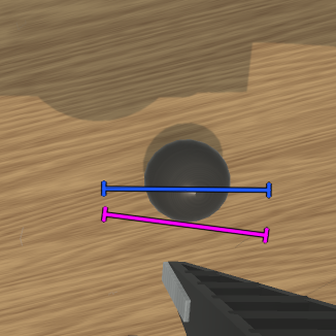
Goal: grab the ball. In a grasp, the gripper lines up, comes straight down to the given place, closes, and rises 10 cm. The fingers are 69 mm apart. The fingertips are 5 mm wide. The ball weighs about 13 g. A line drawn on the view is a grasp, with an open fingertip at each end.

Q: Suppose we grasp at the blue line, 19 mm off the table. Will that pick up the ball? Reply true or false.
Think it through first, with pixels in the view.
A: Open fingertips: (103, 188) and (268, 190)
Way in: clear.
The fingers overlap it by 15 mm from their tips.
Width at the pads: 33 mm
Once gripped, the pads press on it about 10° from head-on.
Weight: about 13 g
Center of mass: (186, 180), 3 mm horizontally from the middle of where it's gripped
The pads can hold that.
Answer: true
